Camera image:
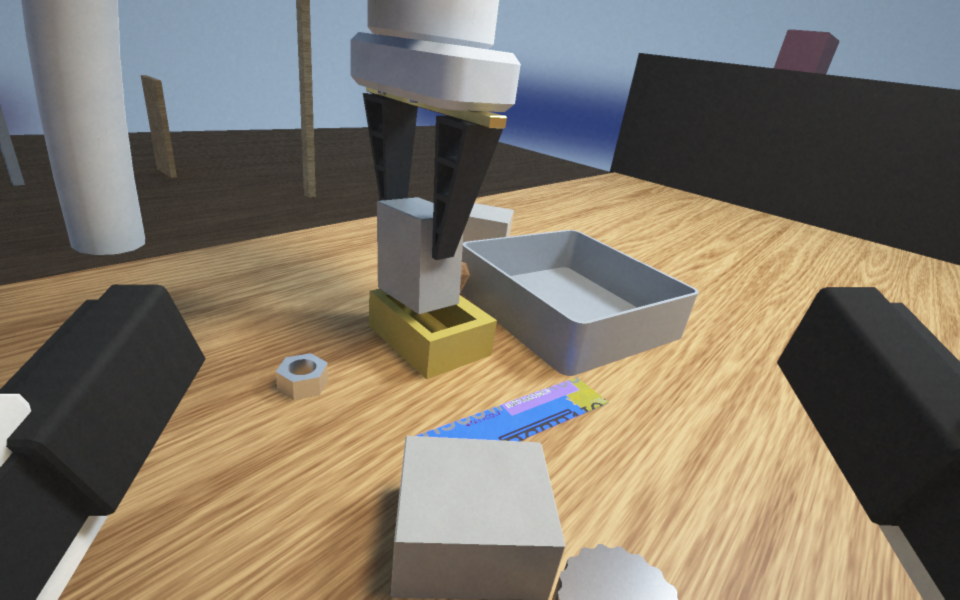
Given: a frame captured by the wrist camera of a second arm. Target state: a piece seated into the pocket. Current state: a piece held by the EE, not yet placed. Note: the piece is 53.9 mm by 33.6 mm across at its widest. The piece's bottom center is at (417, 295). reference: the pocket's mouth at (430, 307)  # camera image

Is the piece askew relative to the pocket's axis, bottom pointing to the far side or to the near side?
near side
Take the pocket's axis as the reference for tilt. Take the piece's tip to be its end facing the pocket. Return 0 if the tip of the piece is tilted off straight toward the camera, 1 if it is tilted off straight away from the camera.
0
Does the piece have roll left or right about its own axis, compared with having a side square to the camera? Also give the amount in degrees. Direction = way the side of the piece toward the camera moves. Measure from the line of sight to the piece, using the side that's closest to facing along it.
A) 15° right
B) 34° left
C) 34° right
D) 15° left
C
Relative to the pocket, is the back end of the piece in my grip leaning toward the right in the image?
No
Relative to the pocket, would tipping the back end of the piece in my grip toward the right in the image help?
Yes
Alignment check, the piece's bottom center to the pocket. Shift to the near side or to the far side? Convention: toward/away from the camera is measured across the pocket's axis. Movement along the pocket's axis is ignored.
near side
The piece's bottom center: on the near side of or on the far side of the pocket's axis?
far side
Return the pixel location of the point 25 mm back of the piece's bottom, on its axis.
(418, 263)
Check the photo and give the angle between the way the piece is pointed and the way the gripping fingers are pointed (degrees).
5
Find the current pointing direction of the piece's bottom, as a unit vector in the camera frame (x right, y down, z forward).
[-0.07, 0.91, 0.40]
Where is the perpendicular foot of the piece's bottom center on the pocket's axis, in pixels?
(430, 302)
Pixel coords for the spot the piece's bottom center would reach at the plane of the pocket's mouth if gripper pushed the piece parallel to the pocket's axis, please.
(417, 300)
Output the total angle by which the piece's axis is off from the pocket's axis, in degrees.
5
